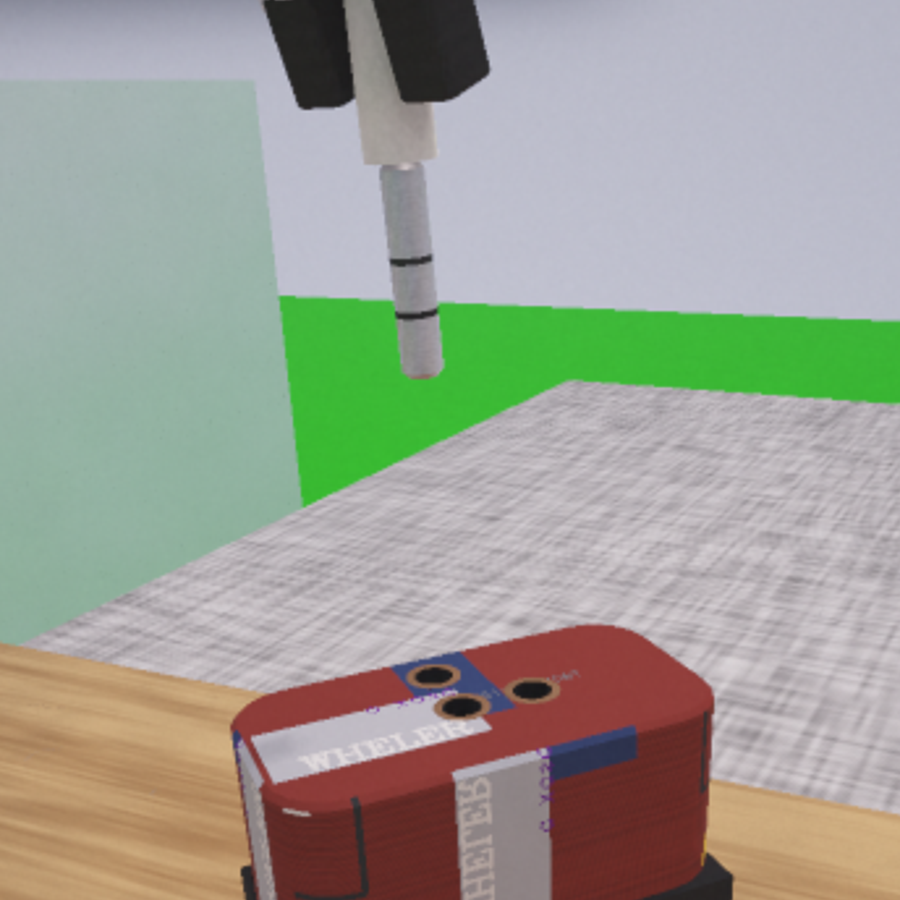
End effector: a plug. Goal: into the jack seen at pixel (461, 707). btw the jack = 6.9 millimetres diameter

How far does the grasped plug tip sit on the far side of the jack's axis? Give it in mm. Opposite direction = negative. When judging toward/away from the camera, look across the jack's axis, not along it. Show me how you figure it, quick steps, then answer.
Tip at [423, 375], jack at [461, 707]
Gap along the axis ≈ 54.5 mm
Pushed straight in, it lands at [442, 694]
Its miss has a component of 13.5 px to the far side
Scale that way ≈ 2.73 px/mm
Offset = 13.5 / 2.73 = 4.9 mm
=> 4.9
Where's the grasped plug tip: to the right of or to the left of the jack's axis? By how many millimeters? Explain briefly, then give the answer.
Tip at [423, 375], jack at [461, 707]
Gap along the axis ≈ 54.5 mm
Pushed straight in, it lands at [442, 694]
Its miss has a component of 18.3 px left
Scale that way ≈ 5.87 px/mm
Offset = 18.3 / 5.87 = 3.1 mm
=> 3.1 mm left
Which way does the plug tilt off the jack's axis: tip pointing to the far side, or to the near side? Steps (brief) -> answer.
If it were straight, the plug would be seen about 78° from end-on
It's seen about 75° from end-on
Its rear end leans 78 - 75 = 3° to the near side, so its tip points to the far side
=> far side
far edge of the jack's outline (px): [461, 697]
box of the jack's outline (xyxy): [441, 697, 482, 716]
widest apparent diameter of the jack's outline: 41 px
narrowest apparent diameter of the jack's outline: 19 px
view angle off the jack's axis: 62°
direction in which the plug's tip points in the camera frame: [0.08, 0.87, 0.49]
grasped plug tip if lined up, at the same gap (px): [444, 381]
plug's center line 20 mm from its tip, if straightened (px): [414, 234]
